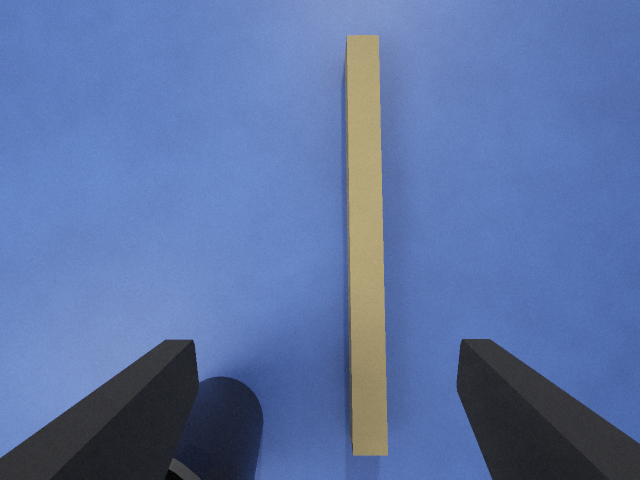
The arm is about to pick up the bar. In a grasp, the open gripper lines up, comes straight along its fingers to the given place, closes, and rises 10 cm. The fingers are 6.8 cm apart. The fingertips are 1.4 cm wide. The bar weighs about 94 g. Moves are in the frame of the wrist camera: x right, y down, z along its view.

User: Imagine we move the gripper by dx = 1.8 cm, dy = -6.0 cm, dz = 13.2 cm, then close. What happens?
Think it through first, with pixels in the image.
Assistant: Open fingertips: [296, 195] and [407, 194]
Their height above the table: 0.7 cm
Way in: clear.
The fingers overlap it by 2.0 cm from their tips.
Width at the pads: 1.8 cm
Once gripped, the pads press on it head-on.
Weight: about 94 g
Center of mass: [364, 237]
The pads can hold that.
Answer: It's held firmly, and lifts cleanly.
